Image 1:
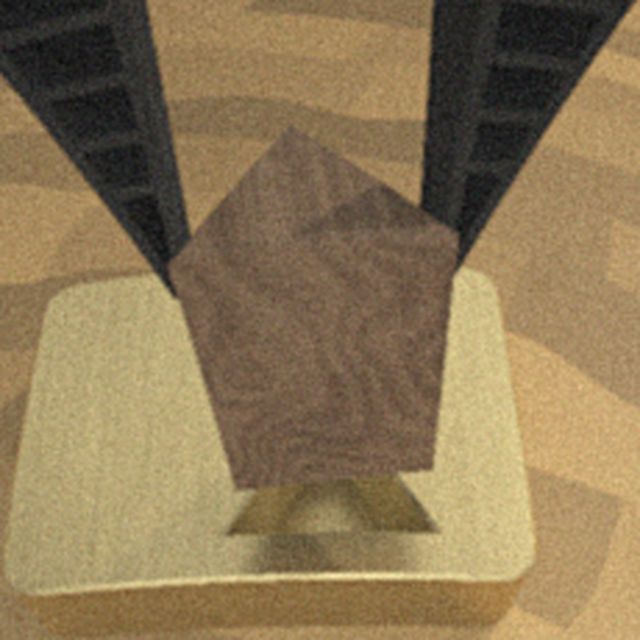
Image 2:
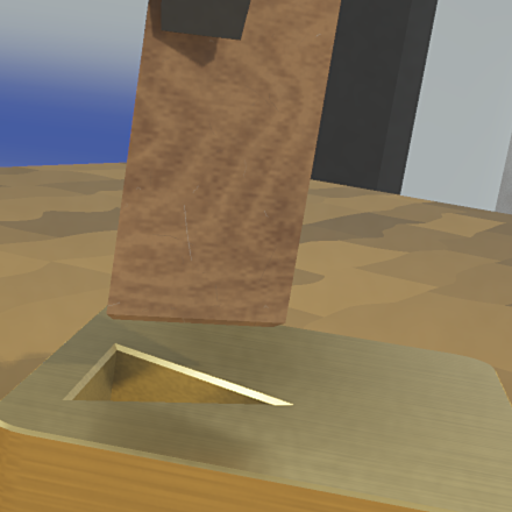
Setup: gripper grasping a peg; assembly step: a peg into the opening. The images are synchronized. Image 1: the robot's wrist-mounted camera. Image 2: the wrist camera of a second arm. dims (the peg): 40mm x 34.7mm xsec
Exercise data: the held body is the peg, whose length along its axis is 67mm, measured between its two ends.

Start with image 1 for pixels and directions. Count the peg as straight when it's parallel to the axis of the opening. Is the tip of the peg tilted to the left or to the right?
The tip is tilted to the right.

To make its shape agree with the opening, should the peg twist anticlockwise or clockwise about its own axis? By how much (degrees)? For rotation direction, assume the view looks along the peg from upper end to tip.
Clockwise, 5°

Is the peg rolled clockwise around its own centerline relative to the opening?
No

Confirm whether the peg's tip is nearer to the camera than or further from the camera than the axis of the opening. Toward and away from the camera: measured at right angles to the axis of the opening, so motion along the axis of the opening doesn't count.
Further

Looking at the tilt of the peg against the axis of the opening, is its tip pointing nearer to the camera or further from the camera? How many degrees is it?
0°
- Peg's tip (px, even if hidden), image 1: [328, 438]
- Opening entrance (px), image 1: [329, 480]
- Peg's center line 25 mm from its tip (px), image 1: [321, 363]
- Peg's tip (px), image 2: [172, 312]
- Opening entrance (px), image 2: [157, 380]
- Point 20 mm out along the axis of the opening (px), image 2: [170, 287]
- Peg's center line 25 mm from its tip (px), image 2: [190, 190]
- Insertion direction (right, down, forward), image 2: [-0.12, 0.95, 0.27]
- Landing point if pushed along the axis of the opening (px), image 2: [162, 381]
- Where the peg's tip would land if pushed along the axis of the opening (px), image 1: [329, 476]
